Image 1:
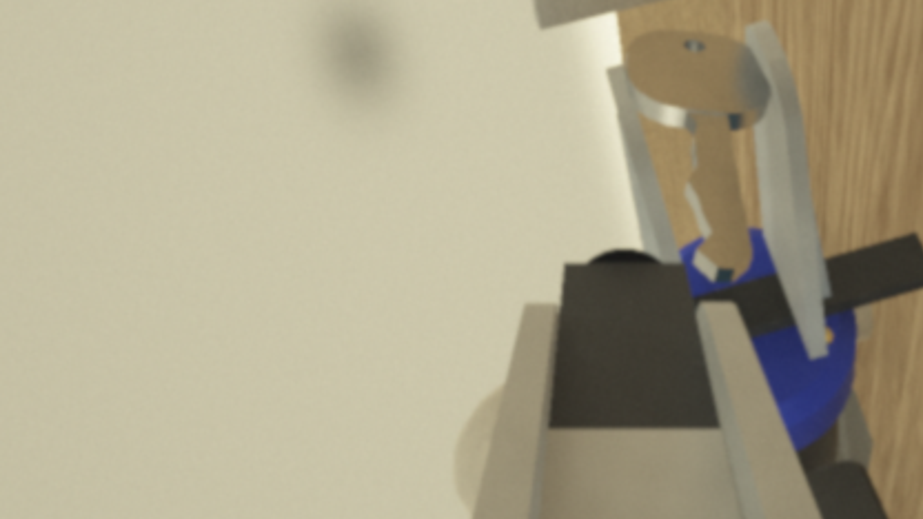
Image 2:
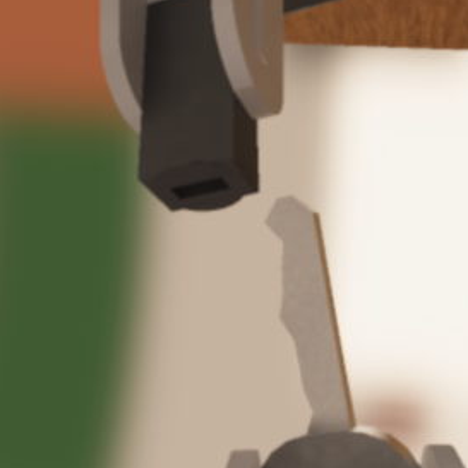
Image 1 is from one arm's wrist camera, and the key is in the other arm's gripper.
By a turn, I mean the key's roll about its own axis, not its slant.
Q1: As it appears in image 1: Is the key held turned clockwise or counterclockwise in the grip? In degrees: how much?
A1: clockwise, 21.1°
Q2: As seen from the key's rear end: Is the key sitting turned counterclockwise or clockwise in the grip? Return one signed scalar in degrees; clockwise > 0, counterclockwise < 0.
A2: -21.1
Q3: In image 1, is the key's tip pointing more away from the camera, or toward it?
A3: toward
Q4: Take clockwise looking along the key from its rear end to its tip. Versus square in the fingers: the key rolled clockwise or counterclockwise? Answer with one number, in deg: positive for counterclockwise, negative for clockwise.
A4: 21.1
